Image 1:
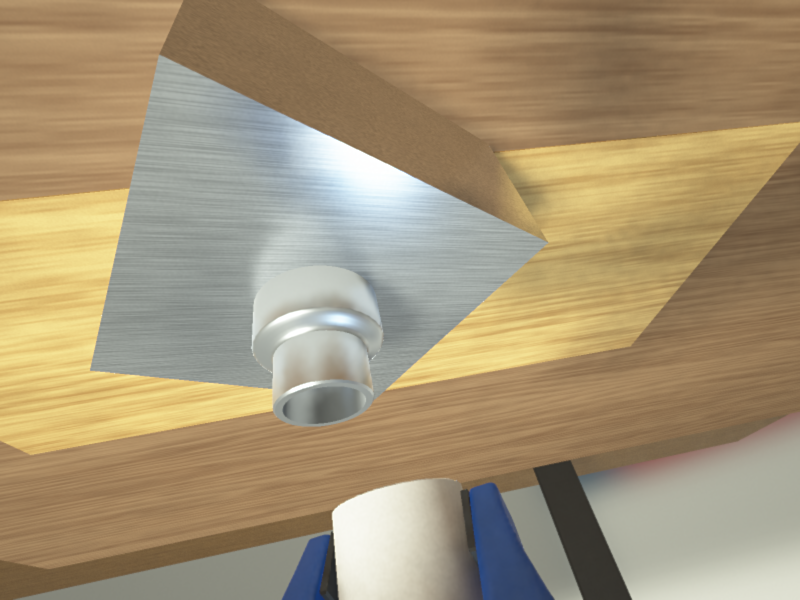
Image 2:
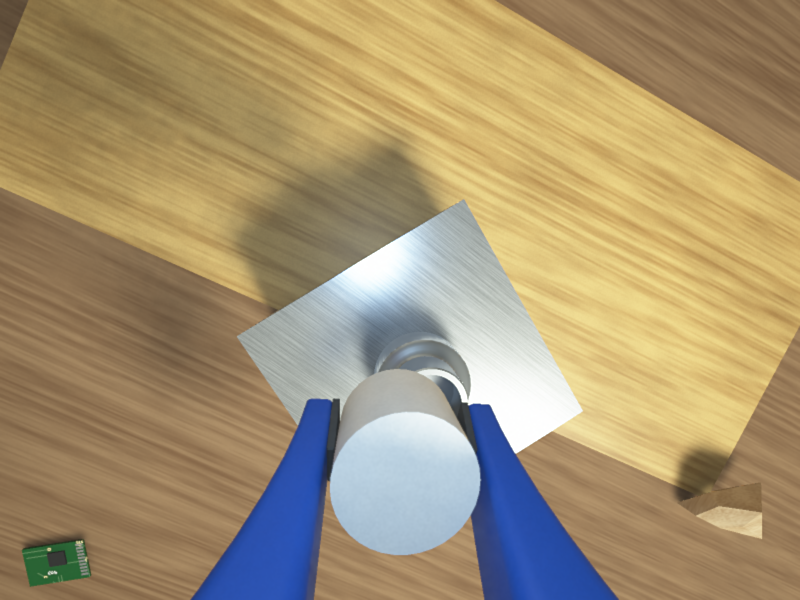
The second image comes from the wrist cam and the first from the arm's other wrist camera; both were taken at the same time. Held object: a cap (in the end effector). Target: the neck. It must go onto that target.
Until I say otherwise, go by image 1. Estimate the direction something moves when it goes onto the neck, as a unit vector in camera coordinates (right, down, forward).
[-0.20, -0.76, 0.62]
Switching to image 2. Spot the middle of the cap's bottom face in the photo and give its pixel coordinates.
[396, 422]
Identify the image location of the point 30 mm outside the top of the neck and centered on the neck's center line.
[447, 446]
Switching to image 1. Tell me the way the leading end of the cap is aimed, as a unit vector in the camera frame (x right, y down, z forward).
[-0.20, -0.76, 0.62]
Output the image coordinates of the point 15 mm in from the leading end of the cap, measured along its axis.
[411, 575]
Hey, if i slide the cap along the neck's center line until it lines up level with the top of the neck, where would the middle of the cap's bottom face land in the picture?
[380, 395]
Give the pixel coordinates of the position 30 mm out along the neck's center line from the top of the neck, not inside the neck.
[335, 527]
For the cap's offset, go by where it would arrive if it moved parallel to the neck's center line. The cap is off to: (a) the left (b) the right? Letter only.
b
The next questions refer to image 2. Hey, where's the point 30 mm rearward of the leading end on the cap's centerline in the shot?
[406, 483]
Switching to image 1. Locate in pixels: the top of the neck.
[325, 406]
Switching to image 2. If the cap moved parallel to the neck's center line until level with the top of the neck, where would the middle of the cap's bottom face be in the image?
[391, 389]
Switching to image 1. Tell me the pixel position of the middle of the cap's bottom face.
[398, 500]
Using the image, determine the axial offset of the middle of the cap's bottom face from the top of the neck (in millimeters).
27.3 mm
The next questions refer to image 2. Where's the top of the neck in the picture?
[430, 405]
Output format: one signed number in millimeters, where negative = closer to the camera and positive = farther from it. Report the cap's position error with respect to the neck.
-9.8
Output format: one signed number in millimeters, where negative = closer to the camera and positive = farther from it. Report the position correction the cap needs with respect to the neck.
9.8
